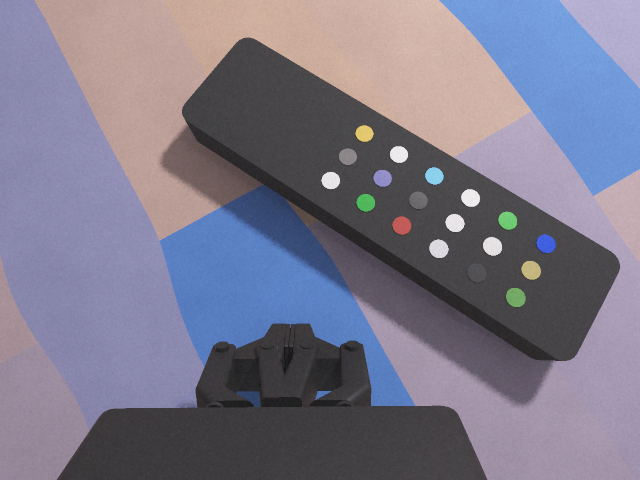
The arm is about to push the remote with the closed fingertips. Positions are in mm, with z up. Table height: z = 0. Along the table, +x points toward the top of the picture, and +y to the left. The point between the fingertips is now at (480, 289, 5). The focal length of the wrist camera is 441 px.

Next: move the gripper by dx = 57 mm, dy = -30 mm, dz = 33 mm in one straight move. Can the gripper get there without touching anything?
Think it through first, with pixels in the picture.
Path of the gripper's tip: (291, 338) to (376, 163)
Height above the table: 5 mm to 38 mm
Nothing is in the way.
Answer: Yes.

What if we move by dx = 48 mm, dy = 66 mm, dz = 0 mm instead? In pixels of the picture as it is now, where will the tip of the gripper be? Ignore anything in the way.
(129, 217)
